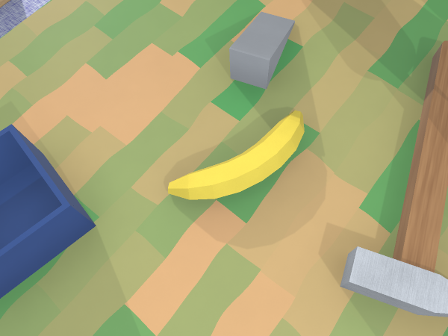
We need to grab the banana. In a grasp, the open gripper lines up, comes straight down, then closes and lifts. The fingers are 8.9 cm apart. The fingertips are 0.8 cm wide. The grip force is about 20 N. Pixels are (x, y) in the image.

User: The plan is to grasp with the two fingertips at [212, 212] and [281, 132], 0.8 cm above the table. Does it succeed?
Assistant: No
